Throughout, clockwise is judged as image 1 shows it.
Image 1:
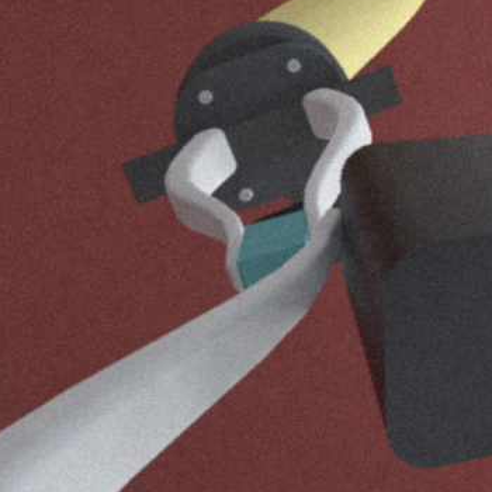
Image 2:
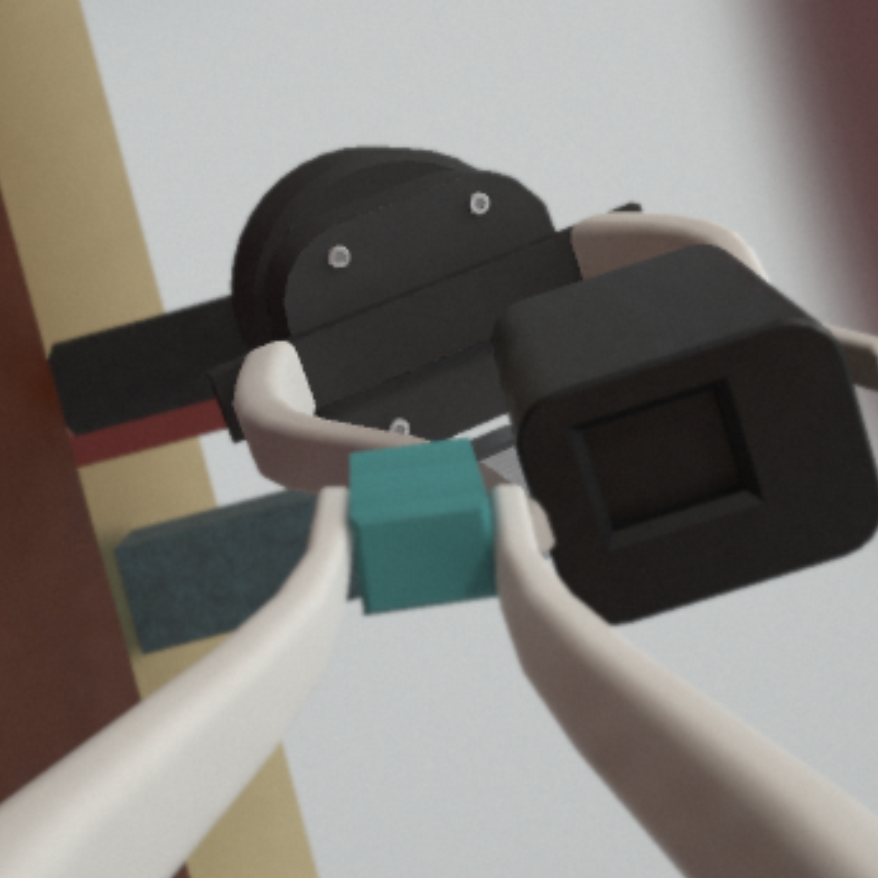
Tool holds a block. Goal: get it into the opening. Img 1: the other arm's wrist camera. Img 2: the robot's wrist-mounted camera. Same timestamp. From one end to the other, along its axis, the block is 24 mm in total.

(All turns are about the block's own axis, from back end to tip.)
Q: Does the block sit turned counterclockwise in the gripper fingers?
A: No
